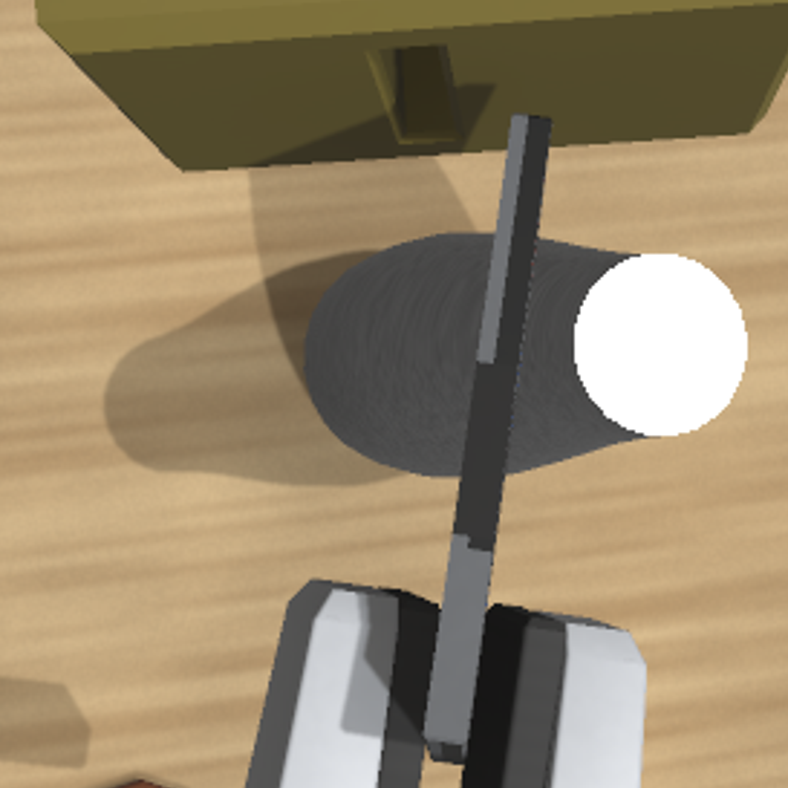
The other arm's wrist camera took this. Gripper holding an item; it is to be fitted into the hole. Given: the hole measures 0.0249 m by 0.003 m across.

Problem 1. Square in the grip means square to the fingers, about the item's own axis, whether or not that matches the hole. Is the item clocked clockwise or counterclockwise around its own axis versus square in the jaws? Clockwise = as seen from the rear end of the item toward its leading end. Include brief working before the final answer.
Across its leading end, its midline runs from [507, 180] to [544, 184]
Square in the fingers, that would run from [508, 178] to [543, 186]
So it's rolled about 14° counterclockwise
Final answer: counterclockwise
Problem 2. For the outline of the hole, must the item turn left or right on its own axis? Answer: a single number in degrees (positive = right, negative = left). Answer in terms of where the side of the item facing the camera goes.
-2
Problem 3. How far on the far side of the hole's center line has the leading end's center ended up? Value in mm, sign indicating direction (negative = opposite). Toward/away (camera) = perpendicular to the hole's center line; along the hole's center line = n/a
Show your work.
Leading end at [526, 182], hole at [420, 99]
Gap along the axis ≈ 4.4 mm
Pushed straight in, it lands at [521, 106]
Its miss has a component of 13.8 px away from the camera
Scale that way ≈ 3.57 px/mm
Offset = 13.8 / 3.57 = 3.9 mm
Final answer: +3.9
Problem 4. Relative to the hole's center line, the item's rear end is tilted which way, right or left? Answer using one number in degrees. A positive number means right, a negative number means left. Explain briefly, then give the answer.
Leading end at [526, 182]
30 mm back along its center line: [451, 715]
If it were straight, that would be at [561, 721]
The difference has a component of 109.6 px left
At about 18.53 px/mm, that's 109.6 / 18.53 = 5.9 mm
Its rear end leans asin(5.9 / 30) = 11° that way, so its leading end points right
Final answer: -11
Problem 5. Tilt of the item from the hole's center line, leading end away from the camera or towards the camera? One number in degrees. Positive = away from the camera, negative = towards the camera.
+8
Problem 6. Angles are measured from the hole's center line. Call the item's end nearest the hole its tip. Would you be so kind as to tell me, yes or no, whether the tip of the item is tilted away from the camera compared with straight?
Yes
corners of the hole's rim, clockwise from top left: [376, 51], [436, 47], [456, 138], [407, 142]
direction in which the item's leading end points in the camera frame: [0.15, -0.95, 0.26]
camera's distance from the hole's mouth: 12.3 cm
